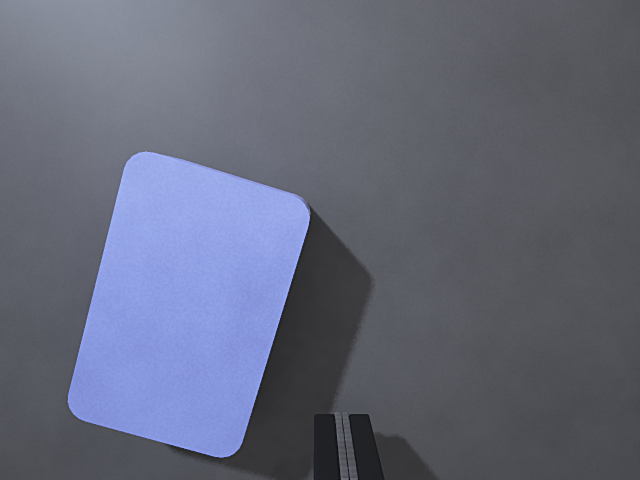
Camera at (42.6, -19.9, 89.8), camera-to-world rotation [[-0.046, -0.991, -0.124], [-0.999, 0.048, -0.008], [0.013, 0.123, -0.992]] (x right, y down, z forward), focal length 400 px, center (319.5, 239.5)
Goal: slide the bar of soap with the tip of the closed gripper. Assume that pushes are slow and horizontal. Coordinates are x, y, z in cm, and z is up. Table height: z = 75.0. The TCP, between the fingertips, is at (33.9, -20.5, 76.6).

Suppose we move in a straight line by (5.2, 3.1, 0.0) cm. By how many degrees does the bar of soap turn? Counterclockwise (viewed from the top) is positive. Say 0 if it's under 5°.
17

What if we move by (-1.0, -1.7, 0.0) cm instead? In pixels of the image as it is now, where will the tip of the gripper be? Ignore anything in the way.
(389, 462)

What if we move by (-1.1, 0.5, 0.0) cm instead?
(328, 467)
